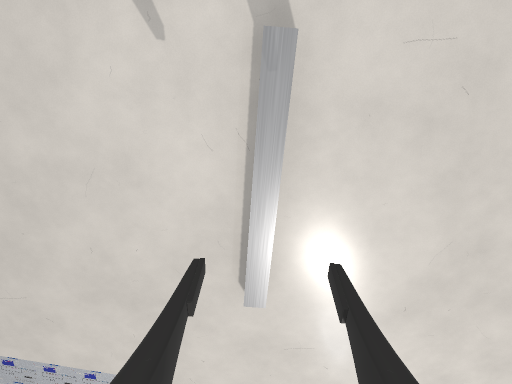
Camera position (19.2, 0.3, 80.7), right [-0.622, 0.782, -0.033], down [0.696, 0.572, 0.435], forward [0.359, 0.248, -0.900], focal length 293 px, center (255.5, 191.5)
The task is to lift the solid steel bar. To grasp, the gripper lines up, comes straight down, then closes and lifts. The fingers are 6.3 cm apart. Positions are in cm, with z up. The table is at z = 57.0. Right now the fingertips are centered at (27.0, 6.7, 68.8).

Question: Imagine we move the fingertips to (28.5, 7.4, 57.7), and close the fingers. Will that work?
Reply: Yes

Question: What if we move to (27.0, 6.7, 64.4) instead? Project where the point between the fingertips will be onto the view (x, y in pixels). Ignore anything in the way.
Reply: (266, 221)

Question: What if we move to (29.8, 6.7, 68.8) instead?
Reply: (234, 297)

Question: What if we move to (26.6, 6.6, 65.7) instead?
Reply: (270, 227)

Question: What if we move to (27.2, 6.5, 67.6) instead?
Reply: (262, 253)

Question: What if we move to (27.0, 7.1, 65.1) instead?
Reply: (272, 231)

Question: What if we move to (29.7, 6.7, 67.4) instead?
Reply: (236, 279)

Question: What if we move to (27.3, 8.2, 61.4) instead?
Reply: (279, 215)

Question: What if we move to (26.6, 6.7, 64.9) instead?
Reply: (270, 221)
